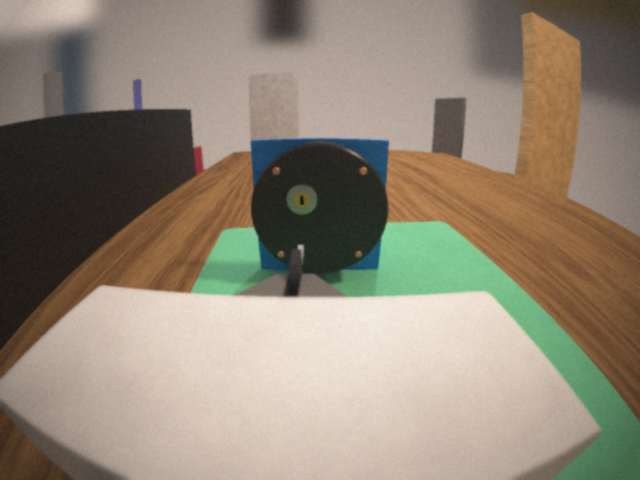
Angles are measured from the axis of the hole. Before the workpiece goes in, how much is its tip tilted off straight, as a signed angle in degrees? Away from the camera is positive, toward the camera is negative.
+2°

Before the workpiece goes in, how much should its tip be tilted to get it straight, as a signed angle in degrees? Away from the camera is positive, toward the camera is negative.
-2°

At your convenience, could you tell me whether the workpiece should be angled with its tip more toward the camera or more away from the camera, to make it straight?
Toward

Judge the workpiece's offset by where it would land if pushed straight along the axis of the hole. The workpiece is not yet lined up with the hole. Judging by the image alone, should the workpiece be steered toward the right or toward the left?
Toward the left

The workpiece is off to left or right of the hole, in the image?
Right

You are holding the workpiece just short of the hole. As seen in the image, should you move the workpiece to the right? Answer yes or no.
No

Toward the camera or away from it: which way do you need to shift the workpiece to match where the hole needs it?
Toward

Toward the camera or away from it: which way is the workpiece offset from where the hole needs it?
Away
